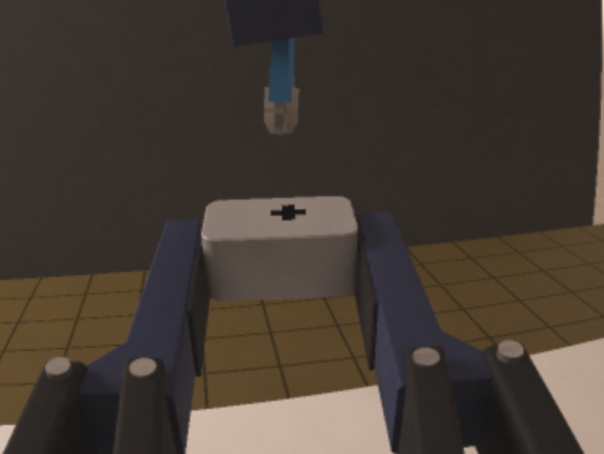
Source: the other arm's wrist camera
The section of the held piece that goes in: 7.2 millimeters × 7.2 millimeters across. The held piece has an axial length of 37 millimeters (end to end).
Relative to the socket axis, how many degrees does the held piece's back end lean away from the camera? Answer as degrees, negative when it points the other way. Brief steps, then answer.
Tip at (280, 133)
10 mm back along its center line: (282, 86)
If it were straight, that would be at (279, 88)
The difference has a component of 3.3 px away from the camera
At about 1.23 px/mm, that's 3.3 / 1.23 = 2.7 mm
Its back end leans asin(2.7 / 10) = 16° that way, so its tip points toward the camera
Answer: 16

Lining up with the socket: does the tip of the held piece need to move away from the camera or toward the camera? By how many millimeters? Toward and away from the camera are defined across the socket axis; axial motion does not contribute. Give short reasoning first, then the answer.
Tip at (280, 133), socket at (288, 212)
Gap along the axis ≈ 21.0 mm
Pushed straight in, it lands at (283, 221)
Its miss has a component of 8.6 px toward the camera
Scale that way ≈ 1.93 px/mm
Offset = 8.6 / 1.93 = 4.5 mm
Answer: away, 4.5 mm

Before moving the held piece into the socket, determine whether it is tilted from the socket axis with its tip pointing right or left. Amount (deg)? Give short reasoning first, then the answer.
Tip at (280, 133)
10 mm back along its center line: (282, 86)
If it were straight, that would be at (279, 88)
The difference has a component of 2.9 px right
At about 4.73 px/mm, that's 2.9 / 4.73 = 0.6 mm
Its back end leans asin(0.6 / 10) = 3° that way, so its tip points left
Answer: left, 3°

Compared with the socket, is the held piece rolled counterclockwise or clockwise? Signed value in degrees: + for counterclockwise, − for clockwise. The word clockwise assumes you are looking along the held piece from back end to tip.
-8
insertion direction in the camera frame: [0.03, 0.92, 0.40]
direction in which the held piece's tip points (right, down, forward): [-0.03, 0.99, 0.14]
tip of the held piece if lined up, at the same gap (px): (285, 126)
